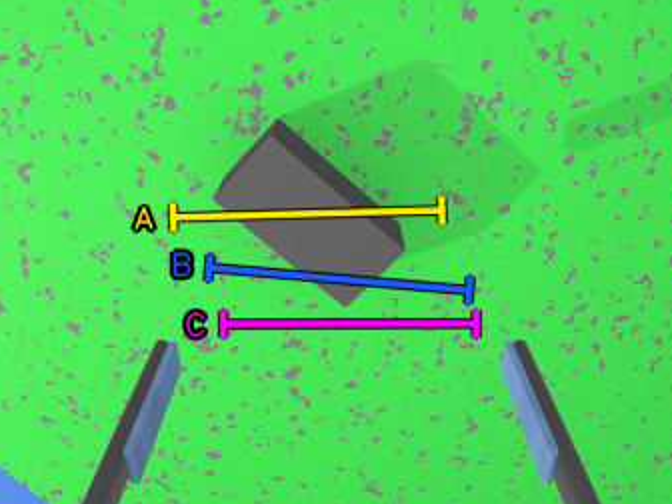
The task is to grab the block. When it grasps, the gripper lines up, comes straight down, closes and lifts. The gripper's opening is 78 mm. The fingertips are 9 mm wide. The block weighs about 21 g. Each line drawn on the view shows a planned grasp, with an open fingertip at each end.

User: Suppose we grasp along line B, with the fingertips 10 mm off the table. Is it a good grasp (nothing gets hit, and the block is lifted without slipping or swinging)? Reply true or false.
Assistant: false
